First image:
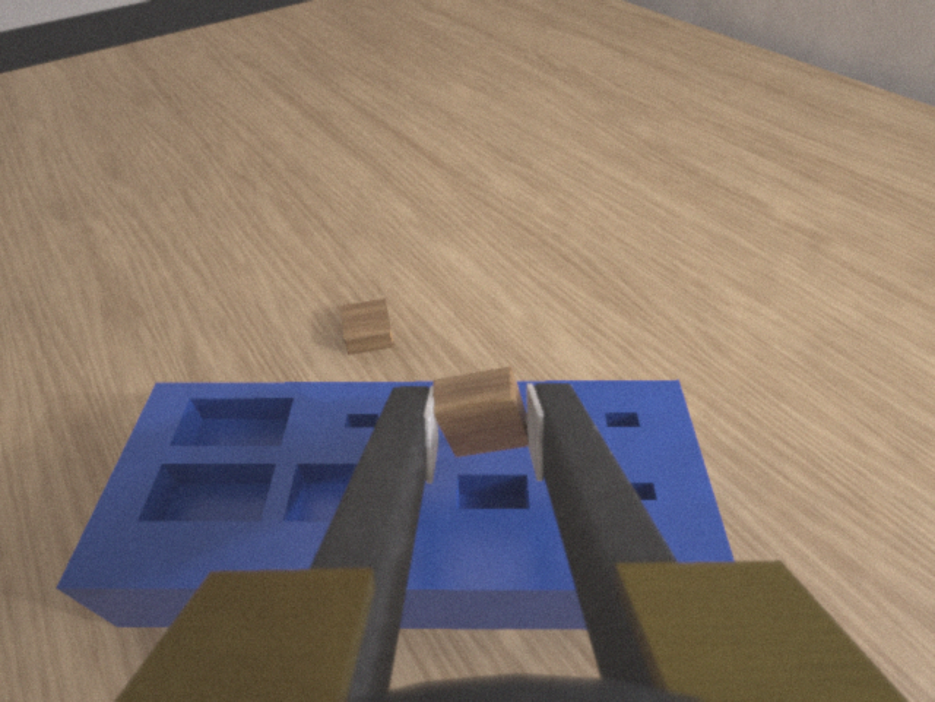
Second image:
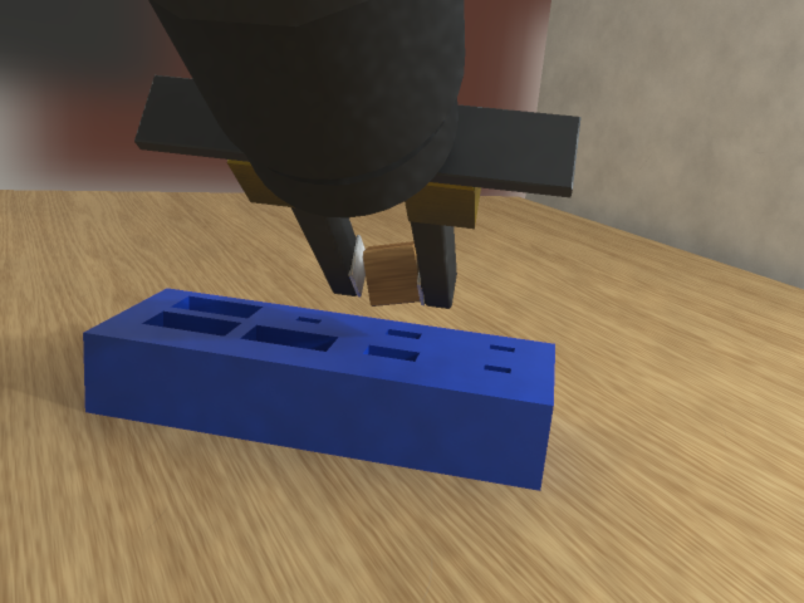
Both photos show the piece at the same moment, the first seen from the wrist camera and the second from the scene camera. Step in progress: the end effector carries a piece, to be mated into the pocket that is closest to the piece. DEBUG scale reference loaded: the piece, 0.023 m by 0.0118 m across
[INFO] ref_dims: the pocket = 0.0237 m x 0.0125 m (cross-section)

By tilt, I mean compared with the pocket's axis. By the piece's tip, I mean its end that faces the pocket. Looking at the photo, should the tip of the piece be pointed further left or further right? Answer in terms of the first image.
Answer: It should be pointed further left.

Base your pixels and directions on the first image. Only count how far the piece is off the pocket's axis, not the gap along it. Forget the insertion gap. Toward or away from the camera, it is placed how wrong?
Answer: Too far away from the camera

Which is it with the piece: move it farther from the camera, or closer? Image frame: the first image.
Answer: Move it closer to the camera, 6.5 mm.

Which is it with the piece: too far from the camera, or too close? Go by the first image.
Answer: Too far from the camera, 6.5 mm.
